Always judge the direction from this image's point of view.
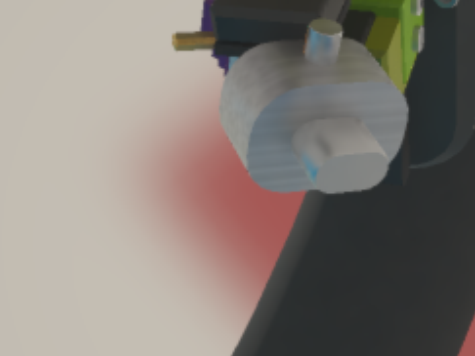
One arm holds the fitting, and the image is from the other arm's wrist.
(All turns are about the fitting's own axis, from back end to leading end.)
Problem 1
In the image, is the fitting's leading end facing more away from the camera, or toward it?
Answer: toward
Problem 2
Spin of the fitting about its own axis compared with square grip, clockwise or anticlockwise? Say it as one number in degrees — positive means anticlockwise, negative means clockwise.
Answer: -15
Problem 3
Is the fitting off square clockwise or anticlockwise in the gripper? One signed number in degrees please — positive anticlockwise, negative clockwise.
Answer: -15
